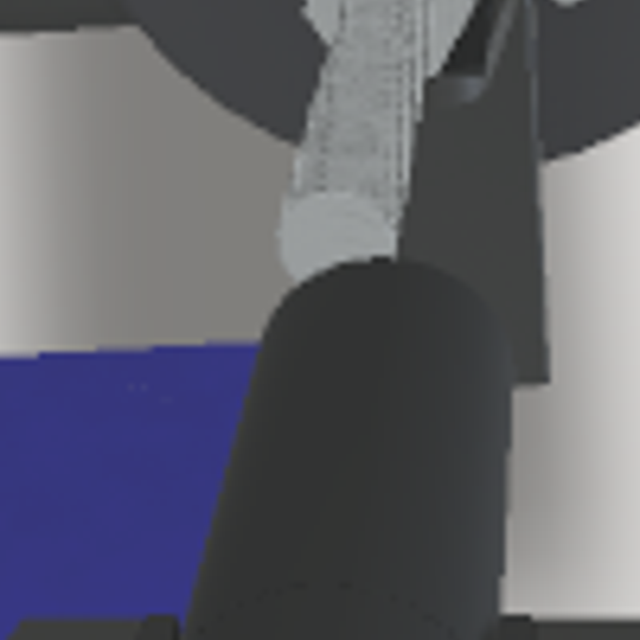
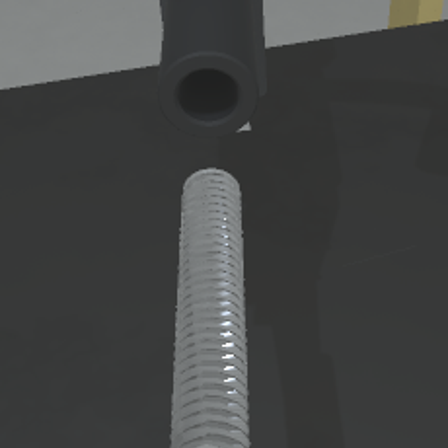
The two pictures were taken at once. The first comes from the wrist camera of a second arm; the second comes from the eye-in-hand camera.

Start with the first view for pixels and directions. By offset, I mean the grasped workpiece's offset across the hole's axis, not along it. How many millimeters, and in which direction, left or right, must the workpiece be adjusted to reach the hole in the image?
5 mm, right

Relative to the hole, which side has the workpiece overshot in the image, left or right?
Left
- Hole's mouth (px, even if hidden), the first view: (386, 369)
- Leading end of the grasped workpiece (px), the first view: (335, 246)
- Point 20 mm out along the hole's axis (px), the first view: (409, 221)
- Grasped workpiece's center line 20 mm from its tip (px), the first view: (362, 126)
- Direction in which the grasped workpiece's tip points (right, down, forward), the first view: [0.00, 0.37, -0.93]
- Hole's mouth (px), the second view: (208, 97)
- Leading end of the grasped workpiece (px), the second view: (211, 190)
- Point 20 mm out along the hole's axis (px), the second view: (207, 181)
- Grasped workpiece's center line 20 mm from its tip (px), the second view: (210, 296)
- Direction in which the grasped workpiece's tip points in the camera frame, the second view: [-0.03, -0.63, 0.78]
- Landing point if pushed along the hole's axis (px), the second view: (211, 123)
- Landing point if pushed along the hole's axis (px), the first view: (308, 367)
